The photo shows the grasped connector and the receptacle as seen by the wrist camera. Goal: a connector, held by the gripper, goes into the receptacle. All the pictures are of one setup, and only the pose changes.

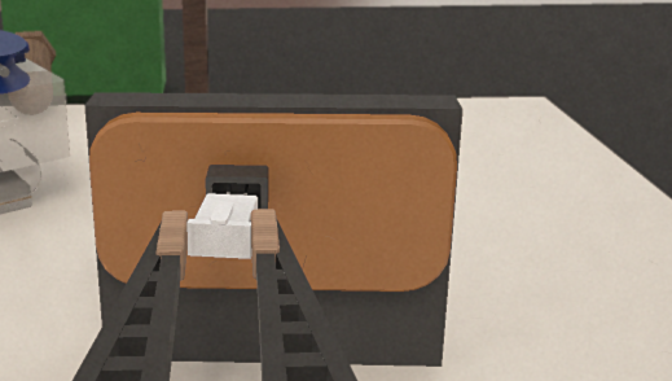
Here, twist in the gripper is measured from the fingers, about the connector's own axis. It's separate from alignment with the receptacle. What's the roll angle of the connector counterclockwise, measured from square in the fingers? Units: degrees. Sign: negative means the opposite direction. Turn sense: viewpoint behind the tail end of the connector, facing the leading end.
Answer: 0
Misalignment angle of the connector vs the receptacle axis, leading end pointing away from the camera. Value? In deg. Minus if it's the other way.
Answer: 1
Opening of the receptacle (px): (236, 196)
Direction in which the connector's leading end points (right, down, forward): [0.12, -0.32, 0.94]

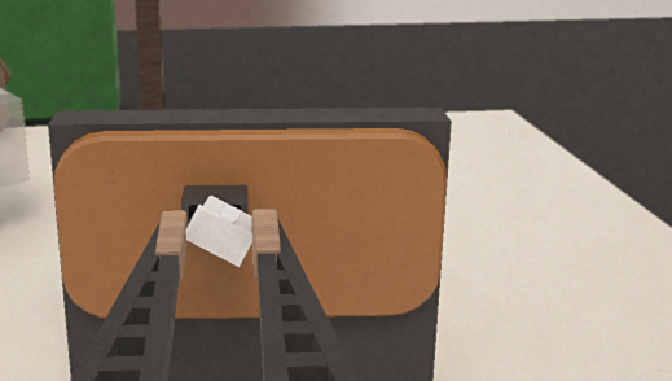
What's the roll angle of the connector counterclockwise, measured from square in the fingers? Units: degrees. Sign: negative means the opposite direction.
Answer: -28
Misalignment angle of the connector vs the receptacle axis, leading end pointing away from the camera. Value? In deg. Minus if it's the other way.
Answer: 12
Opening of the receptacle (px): (214, 219)
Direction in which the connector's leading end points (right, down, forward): [0.05, -0.12, 0.99]

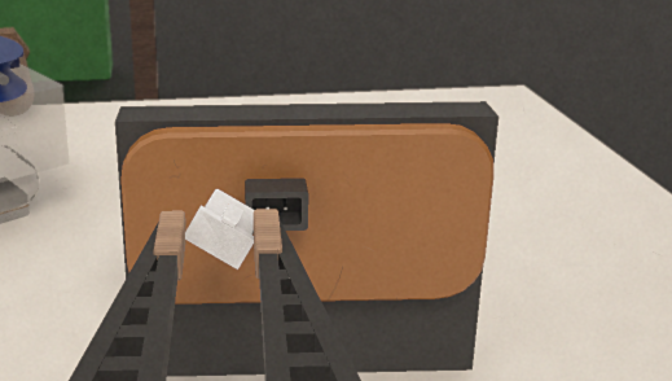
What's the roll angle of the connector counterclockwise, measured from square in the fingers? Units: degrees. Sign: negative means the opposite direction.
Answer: -30
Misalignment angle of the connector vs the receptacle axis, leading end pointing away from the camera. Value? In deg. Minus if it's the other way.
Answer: 8
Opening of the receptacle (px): (276, 211)
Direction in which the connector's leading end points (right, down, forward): [0.12, -0.23, 0.96]

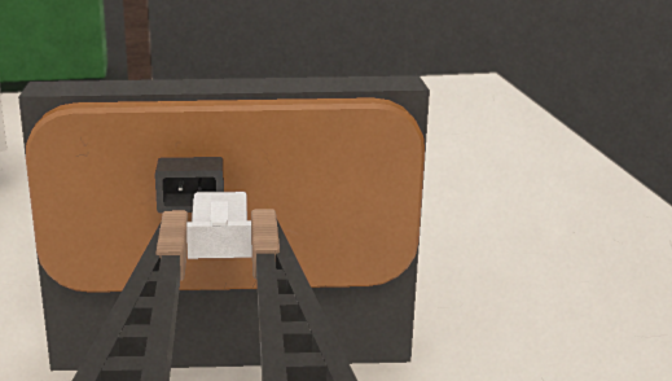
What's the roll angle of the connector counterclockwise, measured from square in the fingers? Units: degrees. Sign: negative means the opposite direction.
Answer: 0
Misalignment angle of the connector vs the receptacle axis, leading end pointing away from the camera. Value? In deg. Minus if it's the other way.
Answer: 0
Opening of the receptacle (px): (189, 191)
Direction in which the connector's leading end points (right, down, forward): [-0.03, -0.37, 0.93]

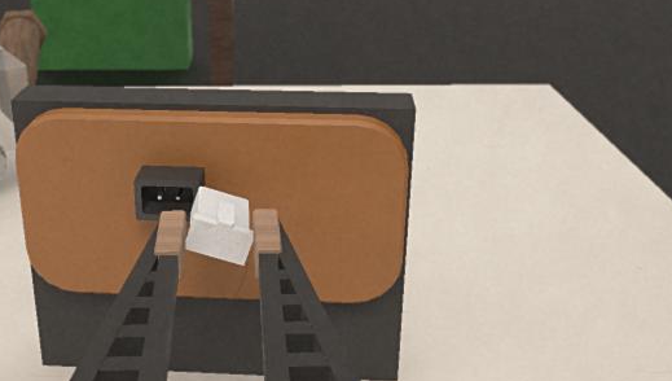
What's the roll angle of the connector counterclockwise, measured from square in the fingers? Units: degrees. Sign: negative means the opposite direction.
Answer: -19
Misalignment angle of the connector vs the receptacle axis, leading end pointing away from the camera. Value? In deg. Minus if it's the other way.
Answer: 2
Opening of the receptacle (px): (167, 200)
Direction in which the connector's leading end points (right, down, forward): [-0.03, -0.37, 0.93]

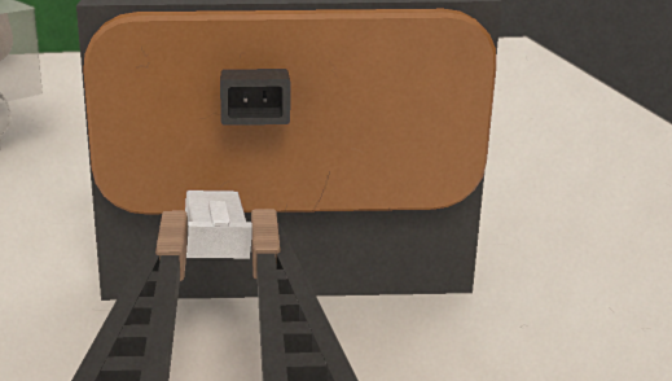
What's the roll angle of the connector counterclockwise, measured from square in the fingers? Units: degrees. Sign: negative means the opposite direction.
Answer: -6
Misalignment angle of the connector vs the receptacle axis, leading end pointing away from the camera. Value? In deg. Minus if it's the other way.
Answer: -2
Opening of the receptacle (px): (255, 102)
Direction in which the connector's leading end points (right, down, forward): [-0.15, -0.40, 0.91]

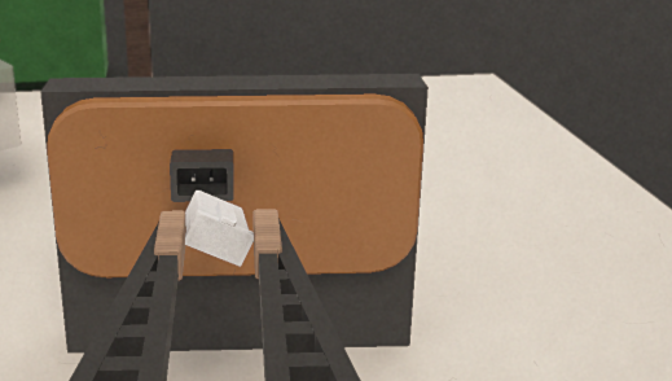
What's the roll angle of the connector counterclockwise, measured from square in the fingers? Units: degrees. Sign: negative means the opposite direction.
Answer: -26
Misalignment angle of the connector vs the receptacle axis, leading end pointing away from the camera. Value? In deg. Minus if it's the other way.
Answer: 7
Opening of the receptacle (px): (202, 181)
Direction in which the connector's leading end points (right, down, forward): [-0.12, -0.26, 0.96]
